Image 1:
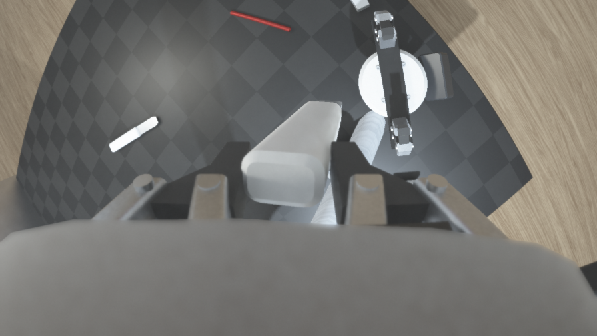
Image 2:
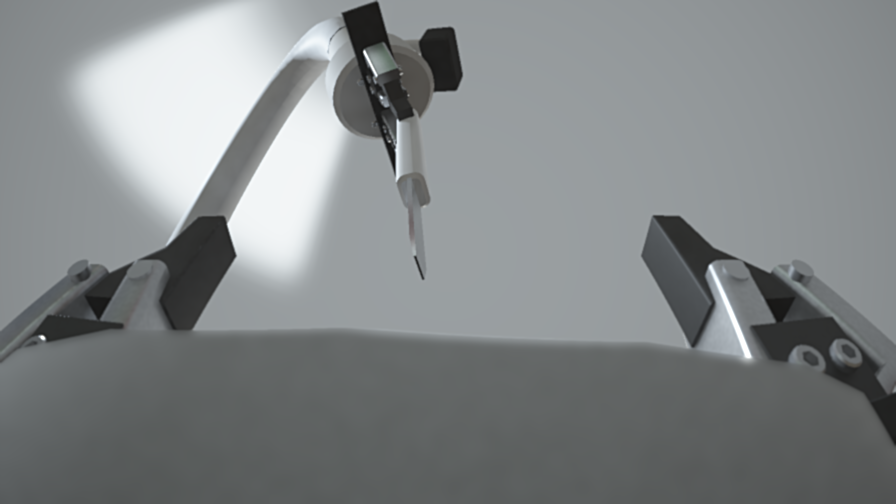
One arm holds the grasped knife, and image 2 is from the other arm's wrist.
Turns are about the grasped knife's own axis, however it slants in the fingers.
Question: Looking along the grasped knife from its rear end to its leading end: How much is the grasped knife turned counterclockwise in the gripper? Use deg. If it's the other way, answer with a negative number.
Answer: -1
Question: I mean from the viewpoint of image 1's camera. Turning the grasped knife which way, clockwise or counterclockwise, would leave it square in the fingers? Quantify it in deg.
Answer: Counterclockwise, 1°
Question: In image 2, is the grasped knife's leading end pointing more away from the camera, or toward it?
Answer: Toward
